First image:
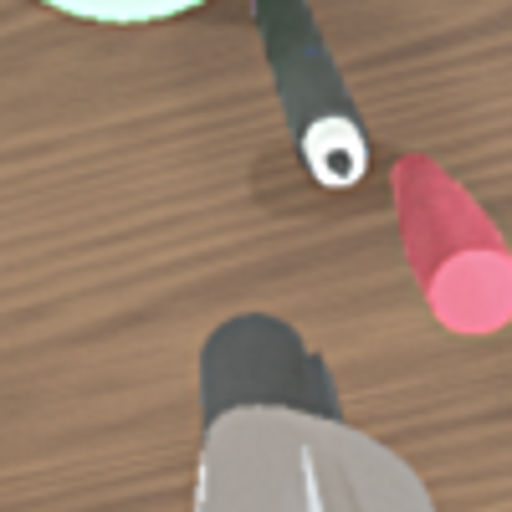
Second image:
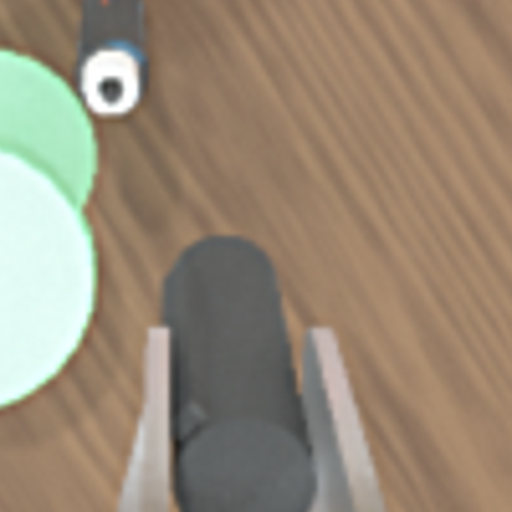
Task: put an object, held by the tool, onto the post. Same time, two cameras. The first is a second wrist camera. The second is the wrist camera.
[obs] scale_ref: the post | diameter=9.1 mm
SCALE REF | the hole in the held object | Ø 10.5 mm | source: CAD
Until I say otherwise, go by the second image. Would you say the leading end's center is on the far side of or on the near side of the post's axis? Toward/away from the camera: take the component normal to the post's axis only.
Far side
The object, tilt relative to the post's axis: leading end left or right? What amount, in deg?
2 deg right
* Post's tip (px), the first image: (343, 171)
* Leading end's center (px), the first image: (253, 362)
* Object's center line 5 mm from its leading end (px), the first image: (256, 380)
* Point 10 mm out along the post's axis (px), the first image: (352, 194)
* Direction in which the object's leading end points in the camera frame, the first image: [-0.03, -0.26, 0.96]
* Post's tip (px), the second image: (111, 97)
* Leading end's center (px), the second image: (223, 284)
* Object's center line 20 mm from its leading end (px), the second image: (230, 355)
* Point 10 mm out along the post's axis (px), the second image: (110, 115)
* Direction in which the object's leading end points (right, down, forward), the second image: [0.00, -0.22, 0.98]
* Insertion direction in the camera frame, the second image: [-0.02, -0.19, 0.98]
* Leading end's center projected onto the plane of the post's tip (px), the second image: (203, 179)
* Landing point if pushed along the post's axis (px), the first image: (233, 234)
